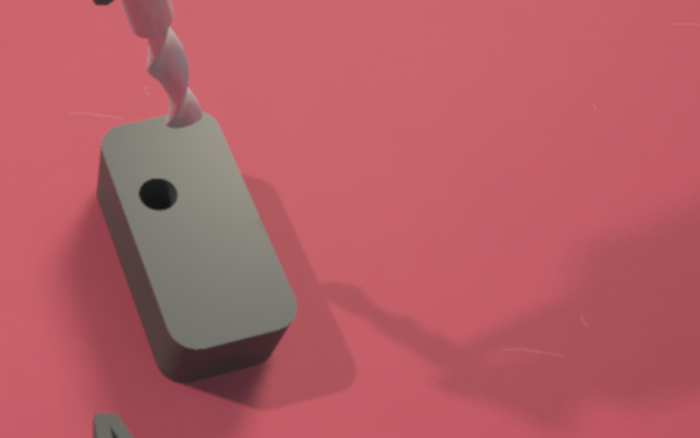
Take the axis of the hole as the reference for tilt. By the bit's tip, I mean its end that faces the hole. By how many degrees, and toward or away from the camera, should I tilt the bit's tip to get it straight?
13 degrees, toward the camera.
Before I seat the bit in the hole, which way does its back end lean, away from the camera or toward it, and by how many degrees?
Toward the camera, by 13 degrees.
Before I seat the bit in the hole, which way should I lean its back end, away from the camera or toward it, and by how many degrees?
Away from the camera, by 13 degrees.
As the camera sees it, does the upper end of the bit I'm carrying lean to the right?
No
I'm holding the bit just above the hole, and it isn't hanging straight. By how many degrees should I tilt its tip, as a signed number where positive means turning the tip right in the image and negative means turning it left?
-17°
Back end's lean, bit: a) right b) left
b
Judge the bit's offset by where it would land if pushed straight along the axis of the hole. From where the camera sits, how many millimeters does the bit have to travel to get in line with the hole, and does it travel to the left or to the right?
3 mm, to the left
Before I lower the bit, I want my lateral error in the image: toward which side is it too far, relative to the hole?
The right.
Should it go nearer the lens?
Yes
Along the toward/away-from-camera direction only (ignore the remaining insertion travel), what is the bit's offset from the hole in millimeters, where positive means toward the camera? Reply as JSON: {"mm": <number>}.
{"mm": -1}
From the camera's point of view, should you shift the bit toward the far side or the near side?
The near side
